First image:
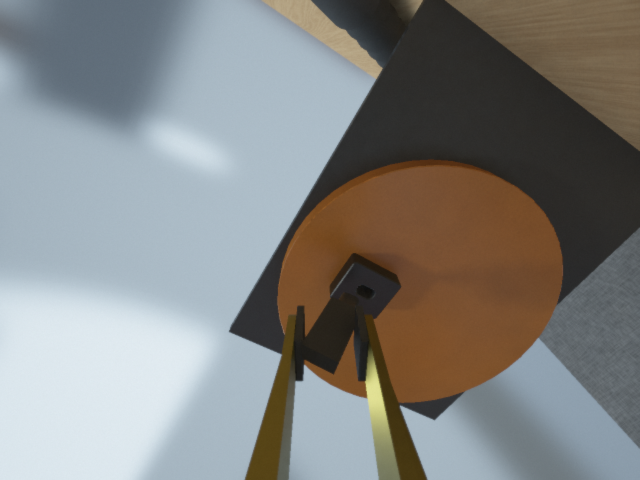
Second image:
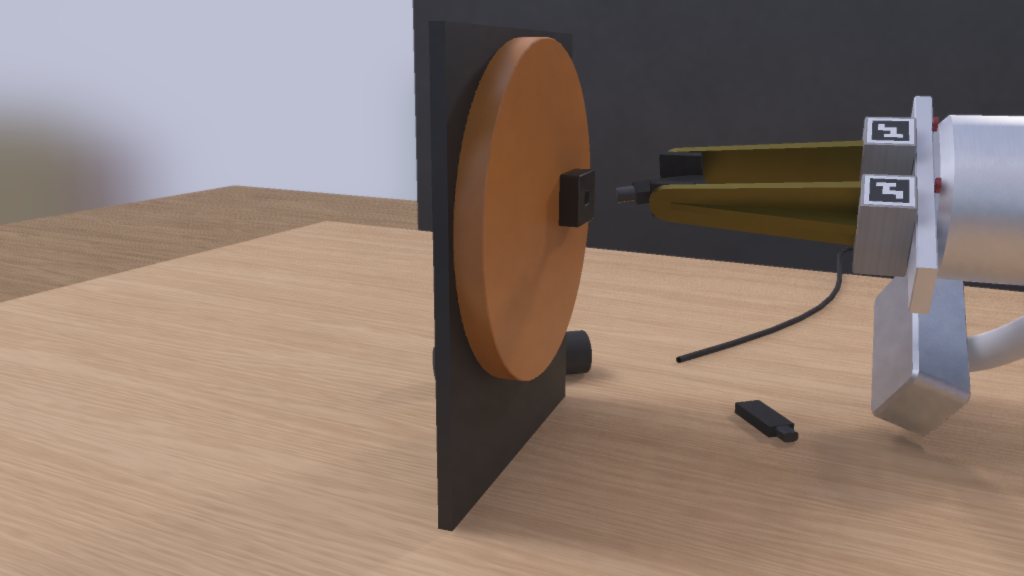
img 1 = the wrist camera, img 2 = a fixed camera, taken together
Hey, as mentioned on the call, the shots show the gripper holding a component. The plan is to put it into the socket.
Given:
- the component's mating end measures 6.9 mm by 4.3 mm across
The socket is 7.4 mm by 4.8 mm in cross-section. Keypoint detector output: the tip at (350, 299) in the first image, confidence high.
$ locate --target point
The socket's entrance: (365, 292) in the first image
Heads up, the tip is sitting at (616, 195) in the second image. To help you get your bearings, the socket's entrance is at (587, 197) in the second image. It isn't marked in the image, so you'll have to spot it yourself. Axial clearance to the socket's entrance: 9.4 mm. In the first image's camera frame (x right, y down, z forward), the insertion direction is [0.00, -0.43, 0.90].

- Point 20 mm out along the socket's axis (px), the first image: (373, 326)
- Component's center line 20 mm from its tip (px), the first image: (332, 331)
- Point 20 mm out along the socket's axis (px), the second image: (640, 201)
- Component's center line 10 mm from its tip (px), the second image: (643, 192)
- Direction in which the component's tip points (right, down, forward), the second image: [-0.99, 0.12, 0.04]
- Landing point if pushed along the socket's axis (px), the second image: (592, 193)
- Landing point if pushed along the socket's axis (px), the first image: (347, 284)
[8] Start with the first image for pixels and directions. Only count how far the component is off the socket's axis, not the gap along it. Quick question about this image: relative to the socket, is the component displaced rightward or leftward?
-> It's displaced leftward.
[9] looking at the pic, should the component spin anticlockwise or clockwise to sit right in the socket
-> clockwise
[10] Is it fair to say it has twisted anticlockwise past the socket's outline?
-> Yes
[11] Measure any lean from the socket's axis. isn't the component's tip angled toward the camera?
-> no
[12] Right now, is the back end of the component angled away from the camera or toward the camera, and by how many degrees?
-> Toward the camera, 8 degrees
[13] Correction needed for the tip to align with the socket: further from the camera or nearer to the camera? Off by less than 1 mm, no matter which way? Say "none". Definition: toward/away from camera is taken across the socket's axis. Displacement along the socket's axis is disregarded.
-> Further
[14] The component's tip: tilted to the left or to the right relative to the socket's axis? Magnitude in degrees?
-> Right, 19 deg
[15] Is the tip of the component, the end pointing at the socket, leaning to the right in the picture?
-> Yes
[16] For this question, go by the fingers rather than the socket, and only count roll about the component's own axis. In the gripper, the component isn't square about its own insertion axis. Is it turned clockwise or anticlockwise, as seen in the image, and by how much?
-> clockwise, 16°
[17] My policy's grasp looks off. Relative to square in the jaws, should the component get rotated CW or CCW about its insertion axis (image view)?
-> CCW
